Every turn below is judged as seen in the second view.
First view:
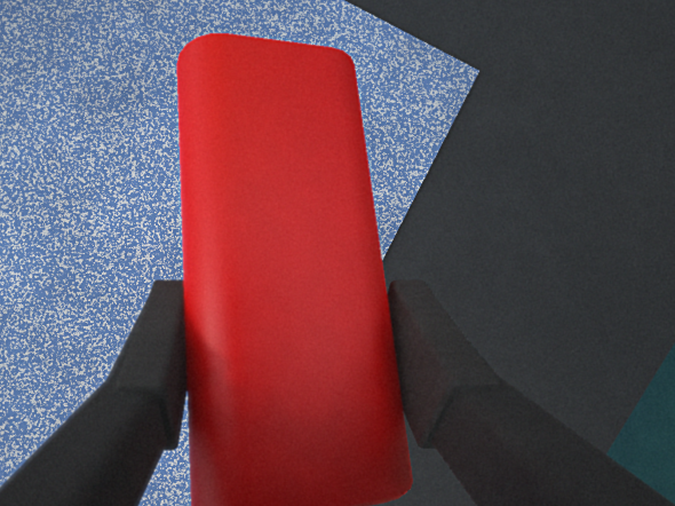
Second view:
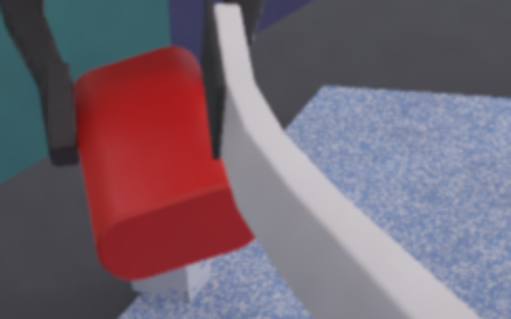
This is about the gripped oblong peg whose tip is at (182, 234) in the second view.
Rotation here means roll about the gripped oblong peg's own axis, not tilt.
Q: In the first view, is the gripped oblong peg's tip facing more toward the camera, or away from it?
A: Away

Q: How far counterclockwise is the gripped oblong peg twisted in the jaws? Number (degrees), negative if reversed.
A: 11.7
